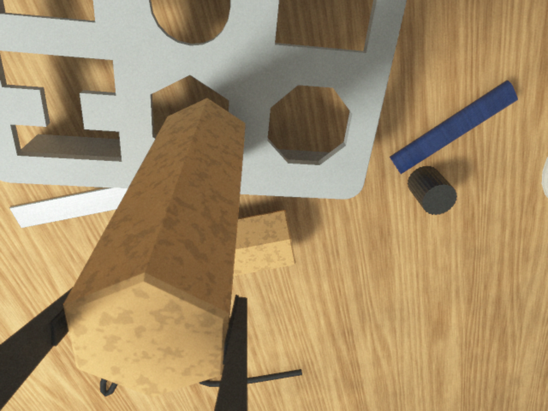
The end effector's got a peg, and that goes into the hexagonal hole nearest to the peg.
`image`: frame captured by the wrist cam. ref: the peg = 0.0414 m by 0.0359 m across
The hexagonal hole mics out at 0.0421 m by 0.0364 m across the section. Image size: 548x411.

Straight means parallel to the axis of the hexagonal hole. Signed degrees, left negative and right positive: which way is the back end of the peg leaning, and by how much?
-3°
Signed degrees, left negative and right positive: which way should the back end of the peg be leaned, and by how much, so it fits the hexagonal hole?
+3°
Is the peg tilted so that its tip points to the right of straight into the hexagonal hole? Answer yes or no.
yes
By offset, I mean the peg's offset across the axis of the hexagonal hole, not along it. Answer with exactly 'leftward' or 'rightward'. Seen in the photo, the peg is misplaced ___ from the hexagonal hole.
rightward
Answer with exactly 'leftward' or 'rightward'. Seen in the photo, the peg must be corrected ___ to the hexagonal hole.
leftward
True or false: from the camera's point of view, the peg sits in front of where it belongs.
False
